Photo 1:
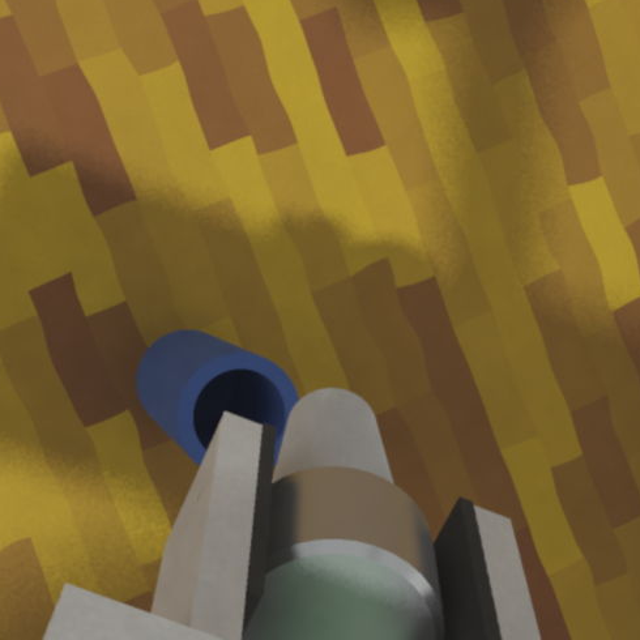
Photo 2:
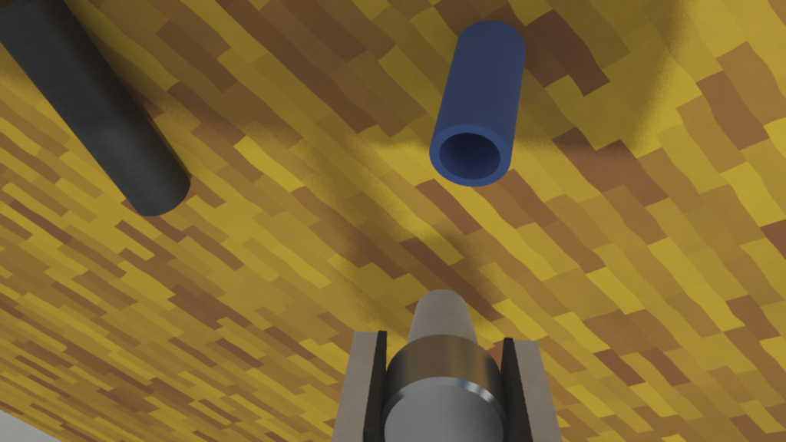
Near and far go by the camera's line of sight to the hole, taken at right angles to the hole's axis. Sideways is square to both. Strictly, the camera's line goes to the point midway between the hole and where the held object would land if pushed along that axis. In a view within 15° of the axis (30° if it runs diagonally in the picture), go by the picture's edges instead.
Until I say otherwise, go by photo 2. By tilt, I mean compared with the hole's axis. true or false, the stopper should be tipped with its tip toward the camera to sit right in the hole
true

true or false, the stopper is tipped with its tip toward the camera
false

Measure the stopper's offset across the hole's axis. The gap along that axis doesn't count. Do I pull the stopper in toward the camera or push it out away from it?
Pull it in toward the camera, 5.9 mm.

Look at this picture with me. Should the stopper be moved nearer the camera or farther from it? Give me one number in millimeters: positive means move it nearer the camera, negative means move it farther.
+5.9 mm

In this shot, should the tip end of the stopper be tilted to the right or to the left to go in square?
It should be tilted to the right.

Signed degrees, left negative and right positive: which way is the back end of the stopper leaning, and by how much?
+6°

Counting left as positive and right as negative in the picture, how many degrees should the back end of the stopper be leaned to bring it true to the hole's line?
6°
